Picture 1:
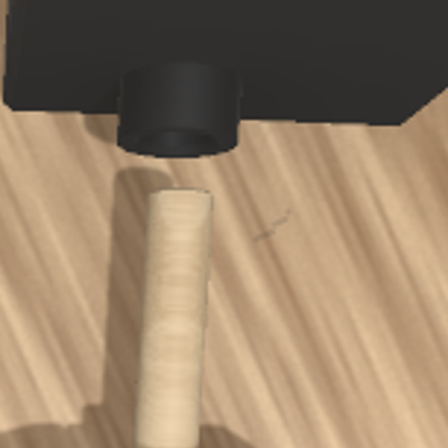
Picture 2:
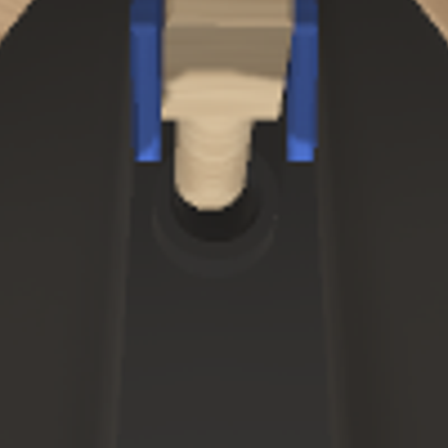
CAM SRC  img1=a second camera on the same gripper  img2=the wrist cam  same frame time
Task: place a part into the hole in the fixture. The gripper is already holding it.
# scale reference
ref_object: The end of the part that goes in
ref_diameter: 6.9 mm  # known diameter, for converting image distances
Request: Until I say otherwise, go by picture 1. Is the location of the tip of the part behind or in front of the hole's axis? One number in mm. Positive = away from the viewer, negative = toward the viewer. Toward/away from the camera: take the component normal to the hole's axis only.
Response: 1
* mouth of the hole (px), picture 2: (216, 197)
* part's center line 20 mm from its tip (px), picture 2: (216, 101)
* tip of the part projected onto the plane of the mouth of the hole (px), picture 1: (183, 145)
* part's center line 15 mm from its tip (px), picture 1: (172, 333)
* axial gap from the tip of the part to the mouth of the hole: 5 mm
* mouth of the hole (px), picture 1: (177, 143)
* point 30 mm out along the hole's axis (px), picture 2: (226, 91)
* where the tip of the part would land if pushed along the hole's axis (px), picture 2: (208, 192)
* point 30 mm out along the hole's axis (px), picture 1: (162, 425)
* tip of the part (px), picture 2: (209, 176)
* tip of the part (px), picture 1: (181, 193)
